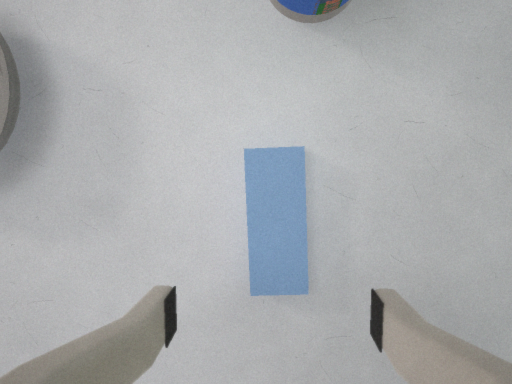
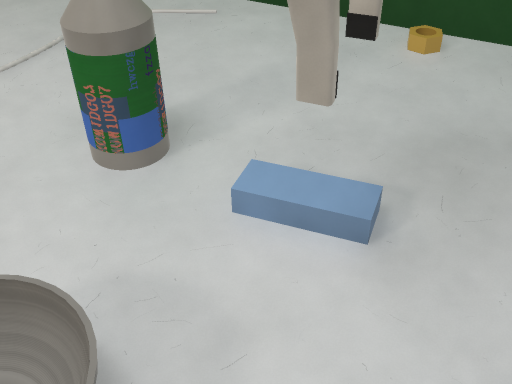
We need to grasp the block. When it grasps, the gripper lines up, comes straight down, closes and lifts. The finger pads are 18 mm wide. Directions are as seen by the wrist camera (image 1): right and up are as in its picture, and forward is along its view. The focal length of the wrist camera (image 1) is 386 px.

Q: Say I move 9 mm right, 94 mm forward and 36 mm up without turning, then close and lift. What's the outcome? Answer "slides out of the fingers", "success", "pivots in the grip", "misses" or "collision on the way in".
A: success

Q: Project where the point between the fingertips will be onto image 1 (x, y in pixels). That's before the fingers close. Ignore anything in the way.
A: (279, 207)

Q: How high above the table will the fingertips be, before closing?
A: 10 mm
